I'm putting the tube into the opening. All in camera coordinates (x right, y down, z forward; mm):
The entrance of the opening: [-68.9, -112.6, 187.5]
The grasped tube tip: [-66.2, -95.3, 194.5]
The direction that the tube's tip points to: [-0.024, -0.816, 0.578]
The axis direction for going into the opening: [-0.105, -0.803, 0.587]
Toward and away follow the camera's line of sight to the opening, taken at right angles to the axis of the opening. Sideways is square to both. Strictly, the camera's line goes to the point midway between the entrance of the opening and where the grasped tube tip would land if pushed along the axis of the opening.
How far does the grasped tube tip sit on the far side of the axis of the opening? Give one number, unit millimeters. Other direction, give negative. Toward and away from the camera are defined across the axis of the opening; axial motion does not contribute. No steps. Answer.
13.5
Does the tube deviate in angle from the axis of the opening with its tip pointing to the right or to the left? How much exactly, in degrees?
4° right
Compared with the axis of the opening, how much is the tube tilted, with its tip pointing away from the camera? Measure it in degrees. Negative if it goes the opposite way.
-3
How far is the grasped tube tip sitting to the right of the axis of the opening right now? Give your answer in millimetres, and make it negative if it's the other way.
8.6
